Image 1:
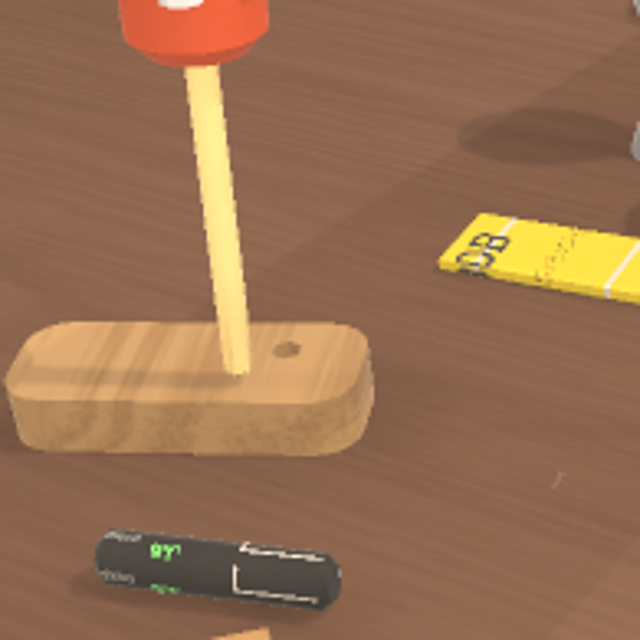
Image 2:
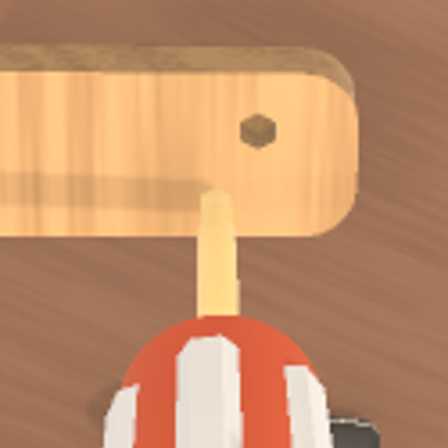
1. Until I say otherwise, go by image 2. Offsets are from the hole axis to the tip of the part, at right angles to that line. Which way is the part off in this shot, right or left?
It's off to the left.
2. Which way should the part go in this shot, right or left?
It should go right.
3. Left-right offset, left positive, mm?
5.3 mm
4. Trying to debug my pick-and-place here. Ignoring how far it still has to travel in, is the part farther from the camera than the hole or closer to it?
Farther
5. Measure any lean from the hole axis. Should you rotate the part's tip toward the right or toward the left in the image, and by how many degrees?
Toward the right, 2°
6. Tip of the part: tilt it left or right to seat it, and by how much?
Right by 2°
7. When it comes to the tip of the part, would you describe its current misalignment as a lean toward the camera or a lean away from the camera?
Away
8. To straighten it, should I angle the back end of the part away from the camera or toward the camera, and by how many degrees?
Away from the camera, 4 degrees
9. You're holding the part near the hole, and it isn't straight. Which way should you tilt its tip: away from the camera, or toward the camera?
toward
